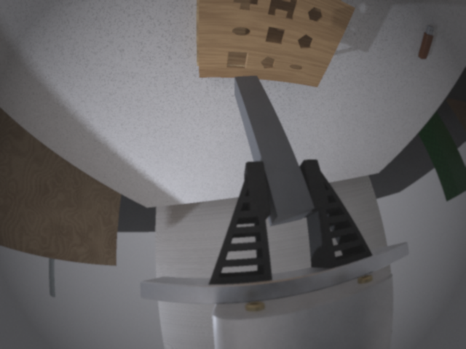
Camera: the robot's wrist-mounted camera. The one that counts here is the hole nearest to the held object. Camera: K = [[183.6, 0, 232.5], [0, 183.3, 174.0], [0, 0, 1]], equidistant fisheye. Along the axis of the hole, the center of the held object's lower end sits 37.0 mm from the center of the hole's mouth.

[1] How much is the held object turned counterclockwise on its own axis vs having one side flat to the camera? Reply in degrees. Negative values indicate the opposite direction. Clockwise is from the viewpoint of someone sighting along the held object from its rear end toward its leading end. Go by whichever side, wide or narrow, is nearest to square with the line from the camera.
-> -20
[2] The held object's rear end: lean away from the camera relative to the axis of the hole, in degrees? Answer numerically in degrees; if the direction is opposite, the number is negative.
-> -3
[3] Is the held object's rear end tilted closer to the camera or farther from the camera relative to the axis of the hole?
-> closer
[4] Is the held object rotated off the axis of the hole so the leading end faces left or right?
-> left
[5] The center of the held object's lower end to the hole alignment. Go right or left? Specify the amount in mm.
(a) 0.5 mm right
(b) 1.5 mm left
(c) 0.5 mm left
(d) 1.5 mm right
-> b
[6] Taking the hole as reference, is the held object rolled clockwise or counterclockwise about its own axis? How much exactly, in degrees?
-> counterclockwise, 6°
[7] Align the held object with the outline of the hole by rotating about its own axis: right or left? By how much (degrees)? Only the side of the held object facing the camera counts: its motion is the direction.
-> right, 6°
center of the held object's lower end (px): (245, 85)
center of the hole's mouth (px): (237, 60)
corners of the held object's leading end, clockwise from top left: (234, 76), (256, 75), (255, 93), (234, 94)
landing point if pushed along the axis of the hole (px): (239, 59)
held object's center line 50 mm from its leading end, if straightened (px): (258, 147)
